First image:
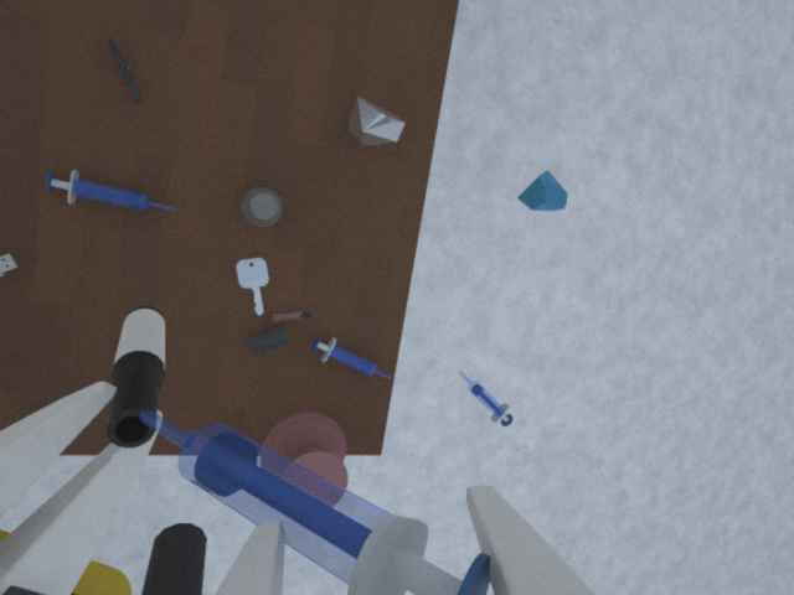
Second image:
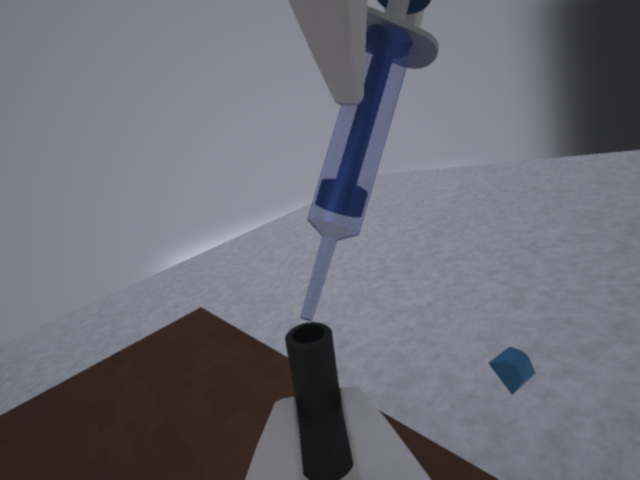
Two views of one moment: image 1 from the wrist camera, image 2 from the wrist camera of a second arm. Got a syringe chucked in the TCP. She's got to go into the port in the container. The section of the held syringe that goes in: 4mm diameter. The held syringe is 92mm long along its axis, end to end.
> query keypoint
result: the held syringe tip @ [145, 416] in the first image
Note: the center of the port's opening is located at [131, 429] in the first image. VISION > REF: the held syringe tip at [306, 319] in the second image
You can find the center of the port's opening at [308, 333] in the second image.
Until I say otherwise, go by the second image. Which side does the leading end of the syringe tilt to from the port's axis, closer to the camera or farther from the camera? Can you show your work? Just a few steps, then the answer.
If it were straight, the syringe would be seen about 61° from end-on
It's seen about 83° from end-on
Its tail end leans 83 - 61 = 22° farther from the camera, so its leading end points closer to the camera
Answer: Closer
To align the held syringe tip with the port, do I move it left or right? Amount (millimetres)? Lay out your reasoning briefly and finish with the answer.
Leading end at [306, 319], port at [308, 333]
Gap along the axis ≈ 1.0 mm
Pushed straight in, it lands at [306, 323]
Its miss has a component of 0.1 px left
Scale that way ≈ 4.16 px/mm
Offset = 0.1 / 4.16 = 0.0 mm
Answer: 0.0 mm
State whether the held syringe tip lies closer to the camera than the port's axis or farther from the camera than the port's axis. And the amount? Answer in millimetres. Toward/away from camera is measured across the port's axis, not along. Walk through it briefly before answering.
The second image: leading end at [306, 319], port at [308, 333]
The first image: leading end at [145, 416], port at [131, 429]
Let g be the gap along the axis, d the offset away from the second image's camera, and s the offset to the right in the second image
s ≈ 0.0 mm
In the second image it looks 3.5 mm out along the axis: 0.86 g + 0.51 d = 3.5
In the first image it looks -3.3 mm out along the axis: 0.48 g - 0.74 d + 0.46 s = -3.3
Solving: g = 1.0 mm, d = 5.1 mm
Answer: 5.1 mm farther
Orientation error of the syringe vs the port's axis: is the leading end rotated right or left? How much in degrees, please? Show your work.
Leading end at [306, 319]
50 mm back along its center line: [361, 131]
If it were straight, that would be at [274, 105]
The difference has a component of 90.4 px right
At about 4.26 px/mm, that's 90.4 / 4.26 = 21.2 mm
Its tail end leans asin(21.2 / 50) = 25° that way, so its leading end points left
Answer: 25° left
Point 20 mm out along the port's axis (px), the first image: [126, 474]
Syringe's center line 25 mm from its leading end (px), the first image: [208, 452]
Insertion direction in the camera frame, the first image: [-0.44, -0.26, 0.86]
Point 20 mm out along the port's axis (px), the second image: [296, 254]
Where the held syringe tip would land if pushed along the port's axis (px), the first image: [145, 414]
